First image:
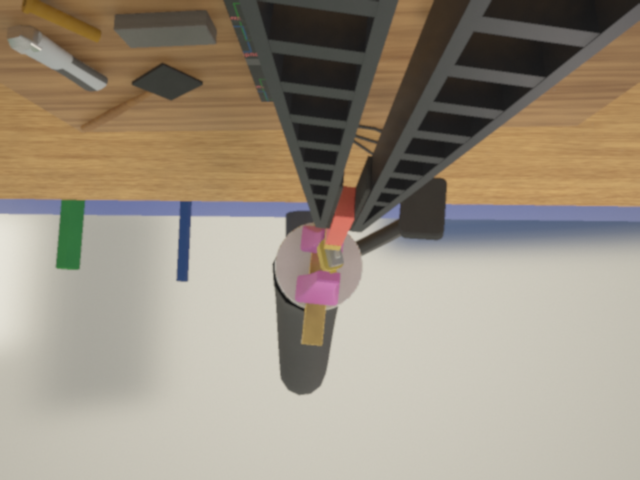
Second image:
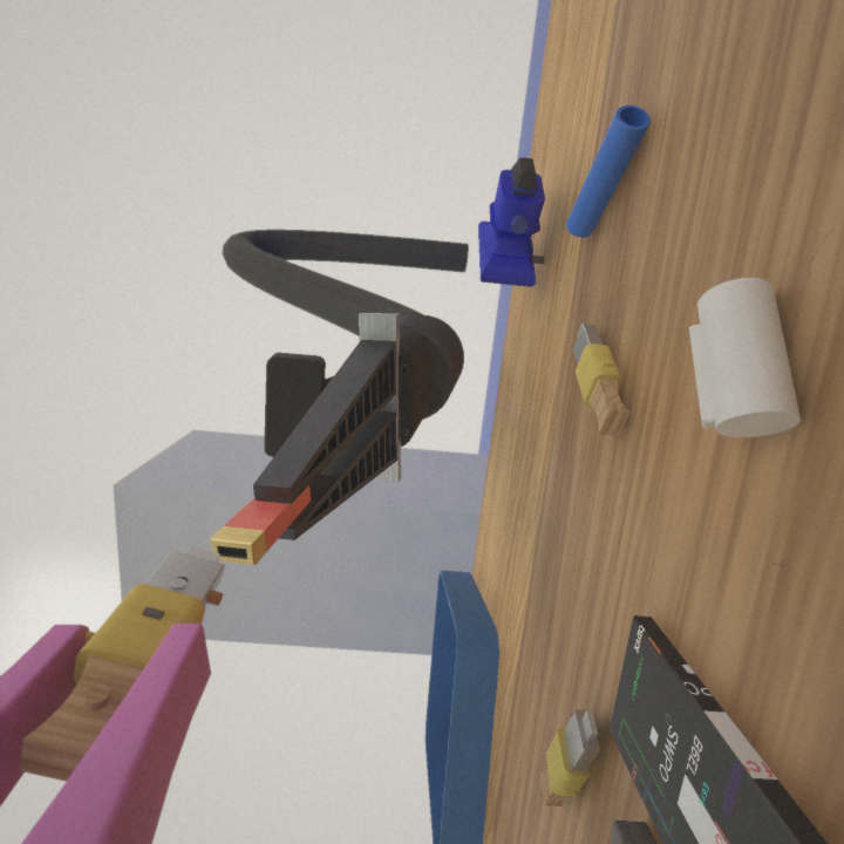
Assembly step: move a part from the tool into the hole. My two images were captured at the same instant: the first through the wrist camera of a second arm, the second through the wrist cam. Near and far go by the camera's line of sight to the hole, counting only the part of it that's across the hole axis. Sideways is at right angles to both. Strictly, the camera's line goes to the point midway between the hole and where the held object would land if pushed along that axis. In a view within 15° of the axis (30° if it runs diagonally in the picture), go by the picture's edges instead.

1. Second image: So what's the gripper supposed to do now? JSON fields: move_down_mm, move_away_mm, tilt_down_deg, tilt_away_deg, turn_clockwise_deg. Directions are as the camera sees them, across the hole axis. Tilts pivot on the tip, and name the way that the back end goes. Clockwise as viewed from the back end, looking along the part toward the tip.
{"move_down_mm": 4.7, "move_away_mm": -0.6, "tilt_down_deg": -8, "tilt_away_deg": 7, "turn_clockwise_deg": -19}
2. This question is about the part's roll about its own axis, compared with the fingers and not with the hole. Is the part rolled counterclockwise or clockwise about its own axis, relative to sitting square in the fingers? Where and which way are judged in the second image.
clockwise
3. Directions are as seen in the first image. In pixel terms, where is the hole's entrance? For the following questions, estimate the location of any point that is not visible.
(332, 236)
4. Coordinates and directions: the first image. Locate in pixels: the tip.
(336, 249)
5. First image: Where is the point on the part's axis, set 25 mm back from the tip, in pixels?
(330, 254)
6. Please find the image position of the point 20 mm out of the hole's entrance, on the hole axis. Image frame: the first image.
(327, 250)
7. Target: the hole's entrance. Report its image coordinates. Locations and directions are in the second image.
(232, 552)
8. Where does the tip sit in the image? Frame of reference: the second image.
(205, 552)
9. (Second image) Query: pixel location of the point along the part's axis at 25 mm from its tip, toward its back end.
(158, 621)
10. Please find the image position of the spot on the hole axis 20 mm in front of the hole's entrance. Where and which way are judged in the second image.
(185, 600)
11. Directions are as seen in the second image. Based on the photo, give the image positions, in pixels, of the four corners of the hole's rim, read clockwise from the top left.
(218, 547), (245, 550), (246, 557), (219, 554)
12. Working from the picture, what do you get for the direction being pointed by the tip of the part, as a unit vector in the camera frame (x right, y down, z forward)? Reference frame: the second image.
[0.00, -0.33, 0.94]
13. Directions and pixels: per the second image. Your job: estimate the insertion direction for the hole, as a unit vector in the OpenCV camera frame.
[0.18, -0.32, 0.93]
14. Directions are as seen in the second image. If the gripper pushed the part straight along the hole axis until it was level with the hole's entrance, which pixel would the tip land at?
(217, 541)
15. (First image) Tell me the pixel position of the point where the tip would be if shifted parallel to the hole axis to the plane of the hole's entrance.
(338, 245)
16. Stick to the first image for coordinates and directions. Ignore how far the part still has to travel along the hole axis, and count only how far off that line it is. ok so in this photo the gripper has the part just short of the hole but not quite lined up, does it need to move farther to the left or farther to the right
farther to the left
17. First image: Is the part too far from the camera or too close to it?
Too close to the camera, by 3 mm.
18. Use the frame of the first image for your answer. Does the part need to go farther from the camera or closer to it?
Farther from the camera, by 3 mm.
